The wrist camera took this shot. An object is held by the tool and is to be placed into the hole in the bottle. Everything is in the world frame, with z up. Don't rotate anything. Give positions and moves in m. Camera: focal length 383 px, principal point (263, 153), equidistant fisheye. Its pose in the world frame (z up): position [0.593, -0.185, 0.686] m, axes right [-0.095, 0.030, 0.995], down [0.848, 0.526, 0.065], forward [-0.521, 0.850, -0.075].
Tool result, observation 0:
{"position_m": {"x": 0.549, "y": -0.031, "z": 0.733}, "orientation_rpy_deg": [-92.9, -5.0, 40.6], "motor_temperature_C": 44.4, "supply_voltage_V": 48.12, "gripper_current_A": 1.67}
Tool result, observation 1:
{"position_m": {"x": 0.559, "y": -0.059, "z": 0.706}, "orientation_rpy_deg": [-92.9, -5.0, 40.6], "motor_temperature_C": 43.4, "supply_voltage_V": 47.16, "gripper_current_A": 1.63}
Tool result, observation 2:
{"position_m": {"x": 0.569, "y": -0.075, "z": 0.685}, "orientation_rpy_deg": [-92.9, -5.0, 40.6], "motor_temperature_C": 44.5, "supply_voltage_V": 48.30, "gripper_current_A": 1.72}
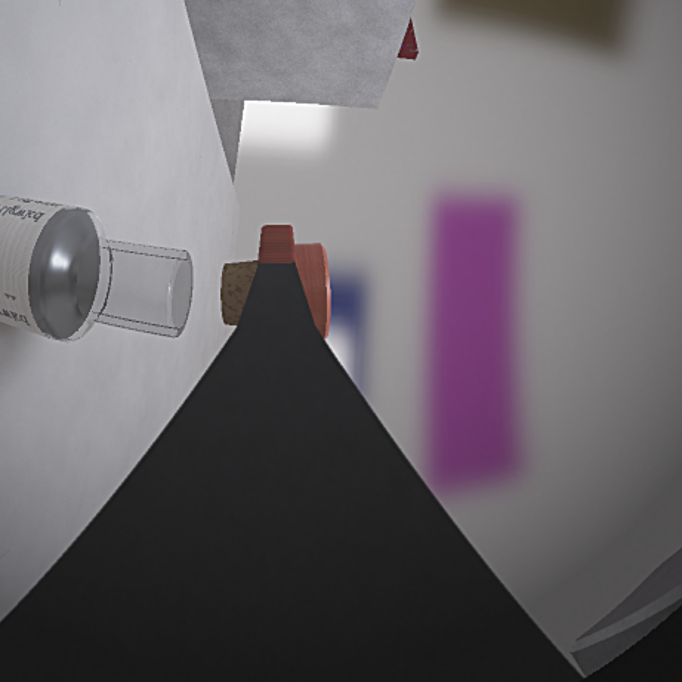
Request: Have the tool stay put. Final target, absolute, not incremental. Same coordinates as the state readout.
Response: {"x": 0.569, "y": -0.075, "z": 0.685}
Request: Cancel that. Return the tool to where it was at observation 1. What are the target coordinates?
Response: {"x": 0.559, "y": -0.059, "z": 0.706}
